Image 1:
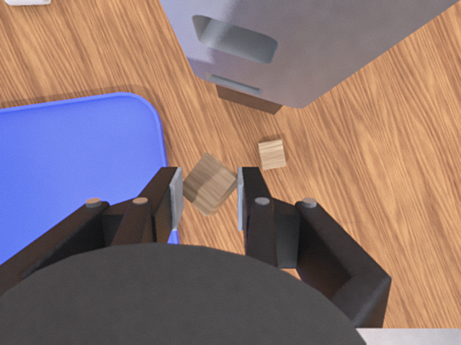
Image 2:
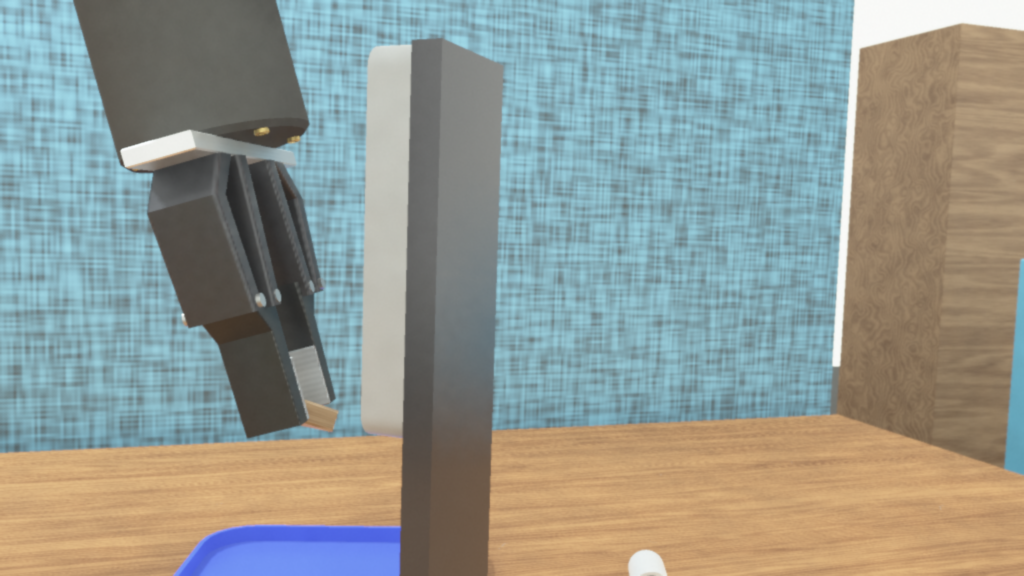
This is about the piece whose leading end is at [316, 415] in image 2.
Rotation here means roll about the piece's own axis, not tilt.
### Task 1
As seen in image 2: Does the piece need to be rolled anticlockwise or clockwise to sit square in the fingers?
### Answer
anticlockwise
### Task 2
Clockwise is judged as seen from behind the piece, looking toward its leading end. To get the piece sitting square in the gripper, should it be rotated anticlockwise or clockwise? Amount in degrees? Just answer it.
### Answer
clockwise, 26 deg
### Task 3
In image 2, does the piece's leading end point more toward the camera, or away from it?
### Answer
toward
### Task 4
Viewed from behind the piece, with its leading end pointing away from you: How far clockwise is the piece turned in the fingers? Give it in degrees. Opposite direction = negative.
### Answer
-26
